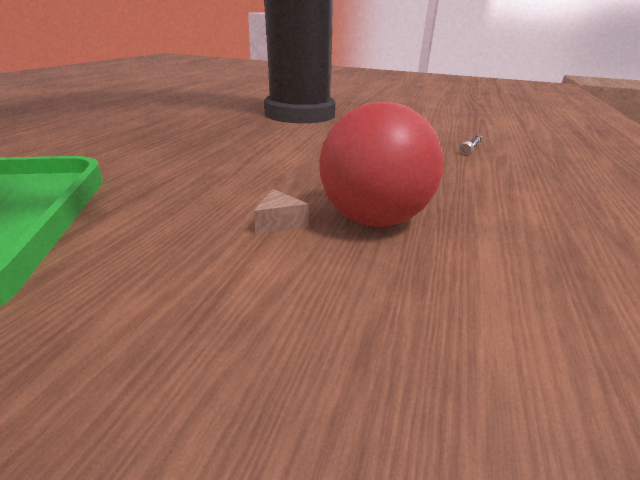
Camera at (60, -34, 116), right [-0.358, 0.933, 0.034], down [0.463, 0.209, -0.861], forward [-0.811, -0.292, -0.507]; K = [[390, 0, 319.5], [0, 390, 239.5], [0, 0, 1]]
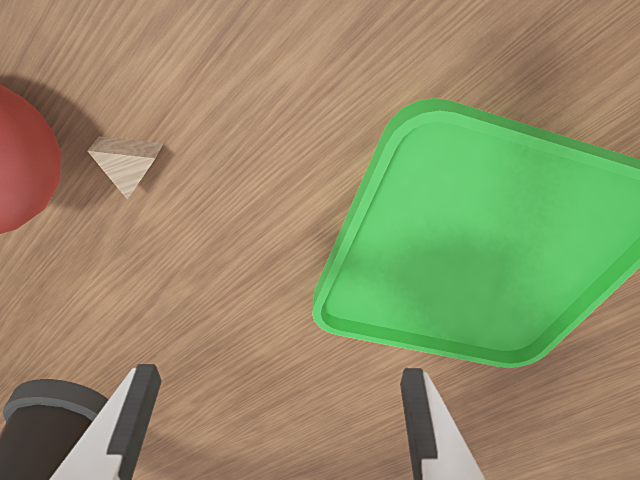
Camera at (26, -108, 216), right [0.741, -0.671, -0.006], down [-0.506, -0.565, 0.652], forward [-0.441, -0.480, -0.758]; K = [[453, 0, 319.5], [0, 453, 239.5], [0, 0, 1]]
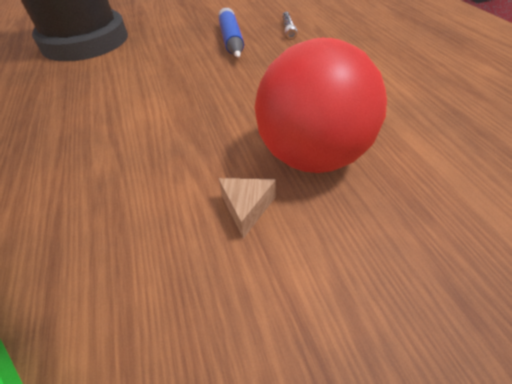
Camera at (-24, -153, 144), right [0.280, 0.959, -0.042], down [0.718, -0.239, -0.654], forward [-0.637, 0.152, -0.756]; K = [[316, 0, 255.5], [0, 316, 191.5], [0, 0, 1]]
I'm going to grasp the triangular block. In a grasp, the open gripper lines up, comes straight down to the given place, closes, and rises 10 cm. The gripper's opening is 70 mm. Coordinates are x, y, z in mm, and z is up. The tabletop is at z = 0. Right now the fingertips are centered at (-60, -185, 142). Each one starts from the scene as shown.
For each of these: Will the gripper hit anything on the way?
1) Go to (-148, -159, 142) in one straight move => No
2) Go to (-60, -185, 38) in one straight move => No
